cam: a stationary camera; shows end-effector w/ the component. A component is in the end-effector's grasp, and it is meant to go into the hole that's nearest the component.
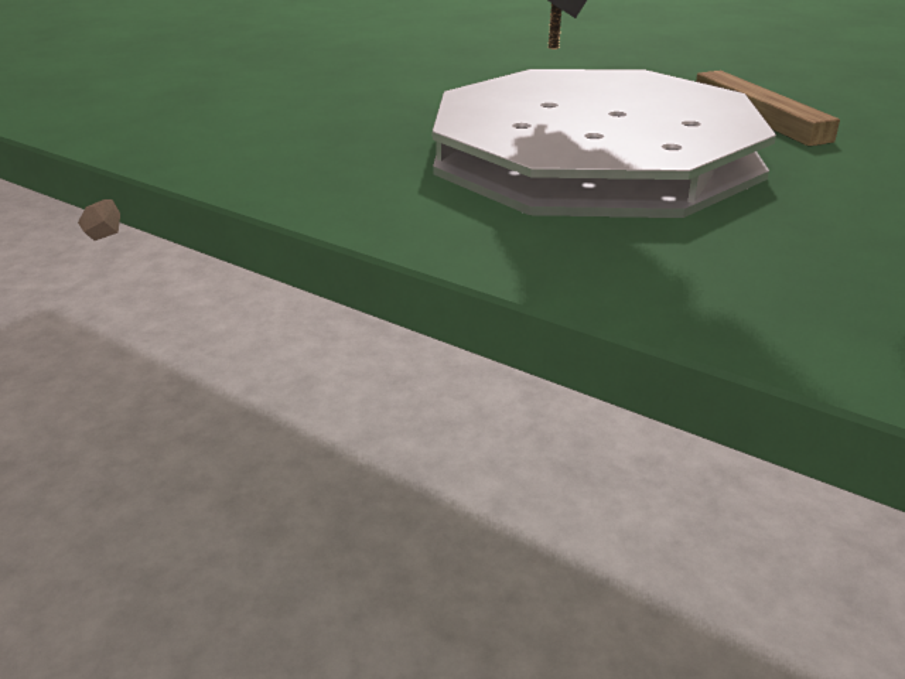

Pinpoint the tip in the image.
x=553, y=47
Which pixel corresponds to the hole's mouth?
x=549, y=105
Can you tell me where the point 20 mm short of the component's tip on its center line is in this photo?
x=556, y=7
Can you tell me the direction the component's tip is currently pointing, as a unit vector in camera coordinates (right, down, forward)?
[0.00, 0.81, 0.58]
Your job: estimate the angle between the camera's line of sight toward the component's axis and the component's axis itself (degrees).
74°
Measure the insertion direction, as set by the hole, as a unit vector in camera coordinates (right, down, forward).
[0.01, 0.84, 0.54]
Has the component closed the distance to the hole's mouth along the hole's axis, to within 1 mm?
No
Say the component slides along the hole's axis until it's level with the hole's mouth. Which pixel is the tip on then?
x=550, y=105
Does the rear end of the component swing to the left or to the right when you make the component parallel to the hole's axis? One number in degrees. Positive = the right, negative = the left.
-1
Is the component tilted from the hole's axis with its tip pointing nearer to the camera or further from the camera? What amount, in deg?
Hard to tell from this view: probably between 21° nearer and 9° further. A closer look or another angle would help.
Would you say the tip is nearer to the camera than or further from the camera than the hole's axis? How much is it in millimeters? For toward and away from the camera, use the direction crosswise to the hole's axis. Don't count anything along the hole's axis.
Hard to tell from this view: somewhere between 4 mm nearer and 7 mm further. A closer look or another angle would help.
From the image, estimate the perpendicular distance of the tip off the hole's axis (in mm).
1 mm
